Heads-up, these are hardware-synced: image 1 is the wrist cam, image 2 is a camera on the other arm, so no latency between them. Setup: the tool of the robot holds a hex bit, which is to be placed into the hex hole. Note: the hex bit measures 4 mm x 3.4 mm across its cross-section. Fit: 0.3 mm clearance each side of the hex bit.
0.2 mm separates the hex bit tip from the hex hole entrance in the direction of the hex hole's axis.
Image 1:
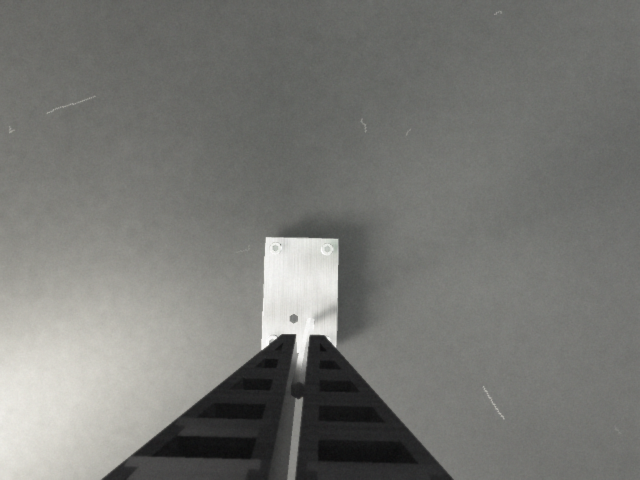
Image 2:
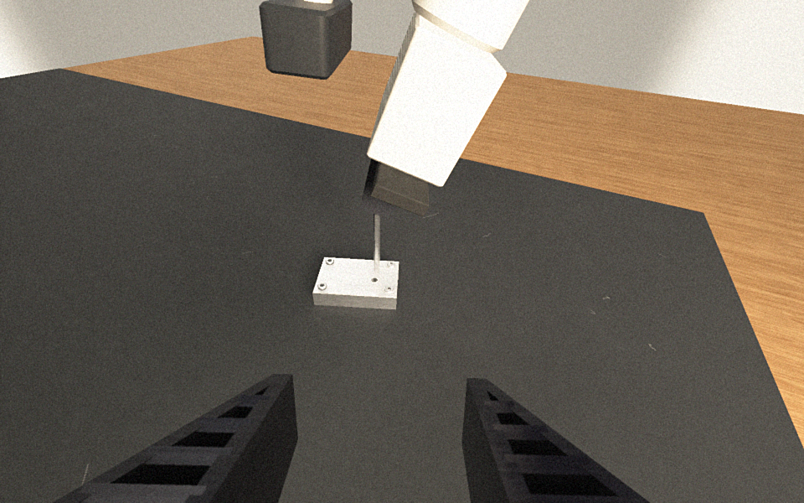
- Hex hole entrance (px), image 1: (293, 318)
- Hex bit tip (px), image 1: (310, 321)
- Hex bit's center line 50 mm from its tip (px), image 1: (303, 362)
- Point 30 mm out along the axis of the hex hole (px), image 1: (285, 337)
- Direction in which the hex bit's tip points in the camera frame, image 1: [0.01, 0.08, 1.00]
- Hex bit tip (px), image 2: (376, 271)
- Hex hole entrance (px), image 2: (374, 279)
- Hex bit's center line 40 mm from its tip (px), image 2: (376, 225)
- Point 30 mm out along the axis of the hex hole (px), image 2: (373, 245)
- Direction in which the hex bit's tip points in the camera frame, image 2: [-0.04, 0.77, 0.64]
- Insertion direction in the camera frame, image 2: [-0.04, 0.77, 0.64]
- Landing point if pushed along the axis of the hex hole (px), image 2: (376, 271)
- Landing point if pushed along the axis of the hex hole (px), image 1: (310, 321)
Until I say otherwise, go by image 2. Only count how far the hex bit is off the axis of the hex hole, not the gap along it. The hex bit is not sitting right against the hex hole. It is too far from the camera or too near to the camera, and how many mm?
Too far from the camera, by 8.1 mm.
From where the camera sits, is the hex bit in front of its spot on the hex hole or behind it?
behind
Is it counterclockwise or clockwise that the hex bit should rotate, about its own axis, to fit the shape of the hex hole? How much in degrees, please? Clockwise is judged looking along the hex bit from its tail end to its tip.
Hard to tell from this view: somewhere between 3° clockwise and 25° counterclockwise. A closer look or another angle would help.
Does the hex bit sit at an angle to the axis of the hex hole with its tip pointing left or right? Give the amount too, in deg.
0°
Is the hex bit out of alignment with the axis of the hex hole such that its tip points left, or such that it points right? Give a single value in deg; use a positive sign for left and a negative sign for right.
0
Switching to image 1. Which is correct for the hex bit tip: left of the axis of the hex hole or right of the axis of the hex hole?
Right
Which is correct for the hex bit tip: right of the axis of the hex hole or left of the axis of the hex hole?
Right
